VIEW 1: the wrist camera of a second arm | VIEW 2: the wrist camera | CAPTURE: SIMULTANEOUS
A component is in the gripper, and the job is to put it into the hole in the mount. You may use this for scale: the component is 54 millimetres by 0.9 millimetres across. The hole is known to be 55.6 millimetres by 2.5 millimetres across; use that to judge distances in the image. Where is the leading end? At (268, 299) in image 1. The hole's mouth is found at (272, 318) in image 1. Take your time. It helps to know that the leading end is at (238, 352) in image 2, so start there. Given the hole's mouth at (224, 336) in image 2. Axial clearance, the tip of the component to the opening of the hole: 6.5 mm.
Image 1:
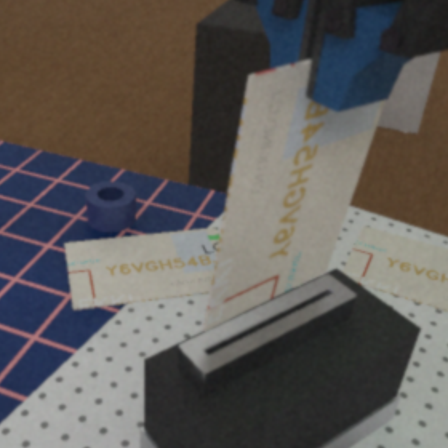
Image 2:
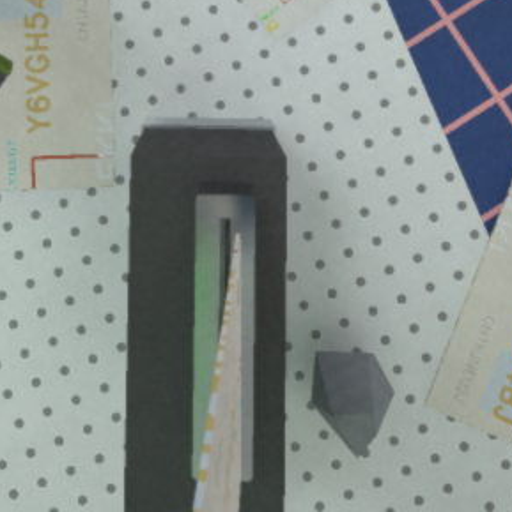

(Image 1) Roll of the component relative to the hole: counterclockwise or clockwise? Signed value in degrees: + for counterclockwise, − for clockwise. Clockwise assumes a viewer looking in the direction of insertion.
+0.8
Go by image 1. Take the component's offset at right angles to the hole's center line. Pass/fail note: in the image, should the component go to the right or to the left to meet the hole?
To the right
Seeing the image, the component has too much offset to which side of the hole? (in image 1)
The left
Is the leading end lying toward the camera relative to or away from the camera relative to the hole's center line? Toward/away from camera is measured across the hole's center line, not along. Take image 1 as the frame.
away
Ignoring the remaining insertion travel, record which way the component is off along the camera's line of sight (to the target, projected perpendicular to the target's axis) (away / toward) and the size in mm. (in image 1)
Away, 2.2 mm
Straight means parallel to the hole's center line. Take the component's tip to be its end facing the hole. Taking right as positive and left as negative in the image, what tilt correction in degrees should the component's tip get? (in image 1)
4.4°
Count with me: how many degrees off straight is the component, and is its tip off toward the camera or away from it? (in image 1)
4.2 degrees, away from the camera.
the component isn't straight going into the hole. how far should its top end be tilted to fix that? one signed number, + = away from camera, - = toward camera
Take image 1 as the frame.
+4.2°
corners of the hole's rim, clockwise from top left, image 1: (203, 349), (328, 288), (333, 291), (208, 354)
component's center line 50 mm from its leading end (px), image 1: (301, 175)
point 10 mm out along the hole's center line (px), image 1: (276, 296)
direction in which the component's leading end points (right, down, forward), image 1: [-0.09, 0.75, 0.65]
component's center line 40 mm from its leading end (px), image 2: (225, 487)
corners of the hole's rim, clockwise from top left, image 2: (220, 219), (230, 219), (227, 454), (217, 454)
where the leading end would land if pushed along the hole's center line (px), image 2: (237, 336)
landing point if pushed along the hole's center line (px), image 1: (266, 313)
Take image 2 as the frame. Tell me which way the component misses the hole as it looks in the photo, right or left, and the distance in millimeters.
Right, 3.2 millimeters
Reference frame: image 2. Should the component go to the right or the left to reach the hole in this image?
The left
